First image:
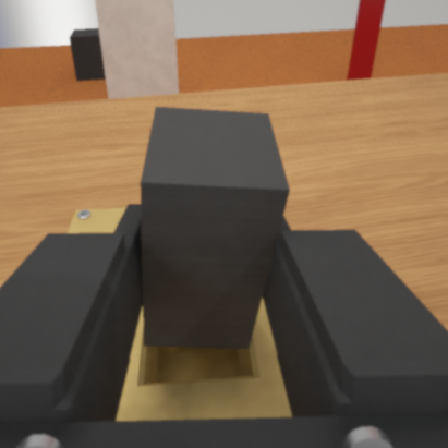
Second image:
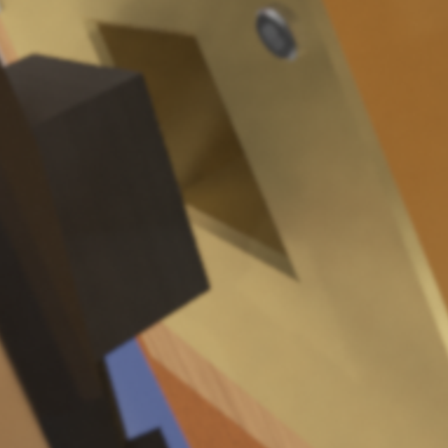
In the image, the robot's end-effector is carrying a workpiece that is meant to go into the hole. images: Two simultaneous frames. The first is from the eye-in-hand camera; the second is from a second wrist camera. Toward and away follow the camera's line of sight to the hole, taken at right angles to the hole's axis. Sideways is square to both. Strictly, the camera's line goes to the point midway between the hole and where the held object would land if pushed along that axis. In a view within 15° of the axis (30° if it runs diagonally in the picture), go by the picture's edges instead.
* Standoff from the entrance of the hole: 9 mm
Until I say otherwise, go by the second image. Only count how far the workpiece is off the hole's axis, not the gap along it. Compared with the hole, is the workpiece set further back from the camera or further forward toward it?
Further back
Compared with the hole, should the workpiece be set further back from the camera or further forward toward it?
Further forward
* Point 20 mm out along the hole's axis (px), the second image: (53, 207)
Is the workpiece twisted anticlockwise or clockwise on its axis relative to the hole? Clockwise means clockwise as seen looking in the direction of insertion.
Clockwise
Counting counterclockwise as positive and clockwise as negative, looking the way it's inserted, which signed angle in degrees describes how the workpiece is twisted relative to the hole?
-2°
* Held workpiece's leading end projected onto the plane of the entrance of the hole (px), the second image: (166, 128)
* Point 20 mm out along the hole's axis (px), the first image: (195, 281)
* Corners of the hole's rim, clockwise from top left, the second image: (87, 26), (192, 42), (288, 268), (165, 202)
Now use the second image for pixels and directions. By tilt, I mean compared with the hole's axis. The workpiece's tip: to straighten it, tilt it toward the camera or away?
Toward, by 8°.
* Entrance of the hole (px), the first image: (197, 326)
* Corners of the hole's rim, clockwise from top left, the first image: (151, 289), (239, 284), (253, 372), (143, 380)
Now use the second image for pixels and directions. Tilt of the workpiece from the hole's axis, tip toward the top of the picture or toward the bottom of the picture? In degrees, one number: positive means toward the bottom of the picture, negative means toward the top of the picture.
+2
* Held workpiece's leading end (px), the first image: (197, 300)
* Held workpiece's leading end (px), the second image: (115, 158)
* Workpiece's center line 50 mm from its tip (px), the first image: (210, 175)
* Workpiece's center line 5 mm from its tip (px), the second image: (85, 174)
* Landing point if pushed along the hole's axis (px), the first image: (197, 318)
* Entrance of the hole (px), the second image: (176, 134)
